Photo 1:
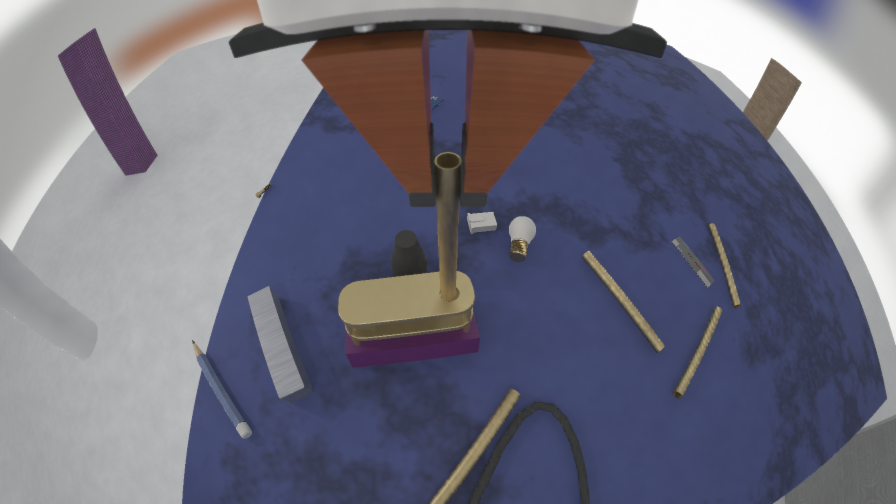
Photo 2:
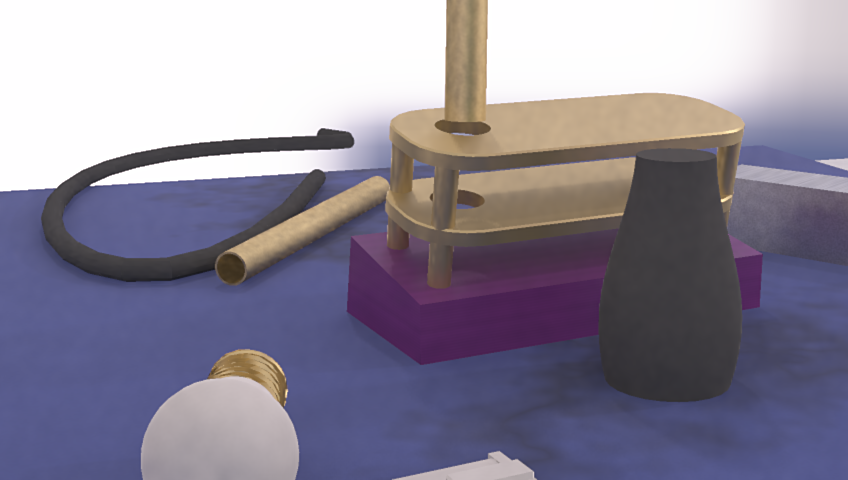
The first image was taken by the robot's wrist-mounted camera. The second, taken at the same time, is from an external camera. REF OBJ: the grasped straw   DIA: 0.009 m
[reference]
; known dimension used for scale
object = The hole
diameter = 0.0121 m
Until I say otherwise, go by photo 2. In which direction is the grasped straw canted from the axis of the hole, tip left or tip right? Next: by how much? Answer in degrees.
3 degrees right
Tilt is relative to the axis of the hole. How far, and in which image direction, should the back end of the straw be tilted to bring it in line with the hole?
3° to the right
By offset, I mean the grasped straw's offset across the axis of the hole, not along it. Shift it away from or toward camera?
Toward
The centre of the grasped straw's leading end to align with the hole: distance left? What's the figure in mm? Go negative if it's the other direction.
0
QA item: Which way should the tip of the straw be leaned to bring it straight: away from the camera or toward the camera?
The tip should be leaned 11° away from the camera.
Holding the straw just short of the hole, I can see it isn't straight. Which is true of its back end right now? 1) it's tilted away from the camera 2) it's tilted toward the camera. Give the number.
1
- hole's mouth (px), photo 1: (449, 293)
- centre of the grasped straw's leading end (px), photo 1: (447, 294)
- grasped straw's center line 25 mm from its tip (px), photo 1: (447, 273)
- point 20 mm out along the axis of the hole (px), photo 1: (449, 271)
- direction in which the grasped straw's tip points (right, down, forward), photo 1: [0.00, 0.54, 0.84]
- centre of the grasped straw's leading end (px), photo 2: (465, 119)
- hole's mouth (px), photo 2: (462, 126)
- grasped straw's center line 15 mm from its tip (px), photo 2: (466, 49)
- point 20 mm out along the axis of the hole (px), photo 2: (469, 34)
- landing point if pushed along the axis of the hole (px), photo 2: (464, 124)
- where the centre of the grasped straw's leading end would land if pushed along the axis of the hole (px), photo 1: (447, 295)
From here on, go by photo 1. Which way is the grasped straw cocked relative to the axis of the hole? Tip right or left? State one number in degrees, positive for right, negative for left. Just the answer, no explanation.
0
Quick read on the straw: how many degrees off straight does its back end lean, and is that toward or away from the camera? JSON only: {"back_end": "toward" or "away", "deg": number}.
{"back_end": "toward", "deg": 12}
